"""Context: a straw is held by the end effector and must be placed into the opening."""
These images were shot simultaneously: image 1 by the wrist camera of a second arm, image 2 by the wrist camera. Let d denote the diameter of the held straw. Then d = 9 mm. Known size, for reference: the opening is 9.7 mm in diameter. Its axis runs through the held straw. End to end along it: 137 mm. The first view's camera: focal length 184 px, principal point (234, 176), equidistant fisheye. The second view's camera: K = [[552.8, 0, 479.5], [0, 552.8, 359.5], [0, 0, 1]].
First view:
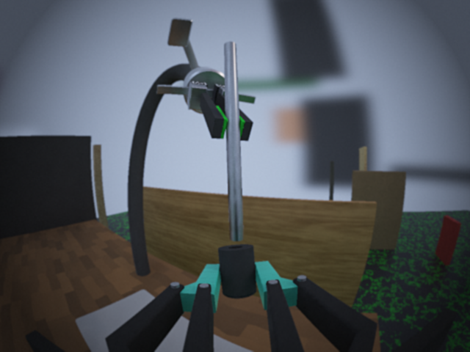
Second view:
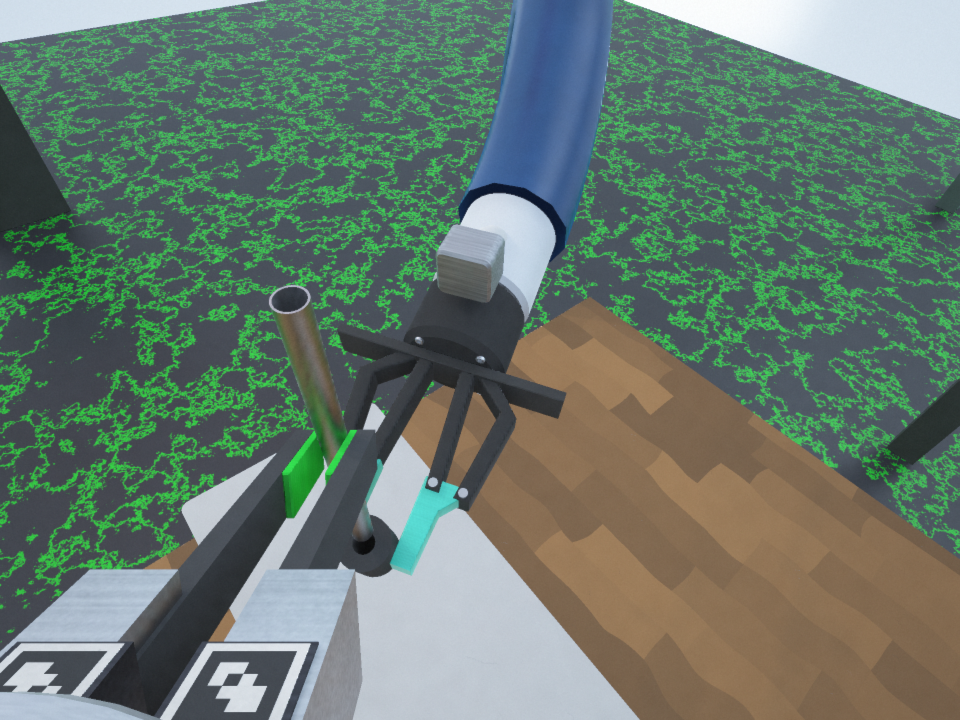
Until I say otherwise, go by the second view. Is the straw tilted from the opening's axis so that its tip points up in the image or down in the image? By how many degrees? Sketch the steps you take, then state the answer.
Tip at (362, 531)
50 mm back along its center line: (345, 476)
If it were straight, that would be at (336, 510)
The difference has a component of 34.7 px up in the image
At about 2.97 px/mm, that's 34.7 / 2.97 = 11.7 mm
Its back end leans asin(11.7 / 50) = 14° that way, so its tip points down in the image
Answer: down, 14°
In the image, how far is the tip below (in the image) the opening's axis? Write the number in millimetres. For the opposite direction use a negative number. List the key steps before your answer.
Tip at (362, 531), opening at (363, 542)
Gap along the axis ≈ 6.2 mm
Pushed straight in, it lands at (365, 533)
Its miss has a component of 9.6 px up in the image
Scale that way ≈ 2.45 px/mm
Offset = 9.6 / 2.45 = 3.9 mm
Answer: -3.9
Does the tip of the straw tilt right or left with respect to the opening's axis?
left
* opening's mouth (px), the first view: (235, 247)
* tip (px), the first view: (236, 238)
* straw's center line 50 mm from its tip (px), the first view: (233, 160)
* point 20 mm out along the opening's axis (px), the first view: (233, 217)
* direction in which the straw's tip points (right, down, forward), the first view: [0.03, 1.00, 0.01]
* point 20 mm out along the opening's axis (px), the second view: (354, 536)
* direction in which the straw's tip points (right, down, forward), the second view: [-0.05, 0.62, 0.78]
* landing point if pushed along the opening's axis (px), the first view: (237, 248)
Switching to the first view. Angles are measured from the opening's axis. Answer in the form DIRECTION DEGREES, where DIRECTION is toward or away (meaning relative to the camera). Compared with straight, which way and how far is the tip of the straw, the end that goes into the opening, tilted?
away 13
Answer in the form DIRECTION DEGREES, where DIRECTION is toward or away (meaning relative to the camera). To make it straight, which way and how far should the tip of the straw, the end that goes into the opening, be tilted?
toward 13
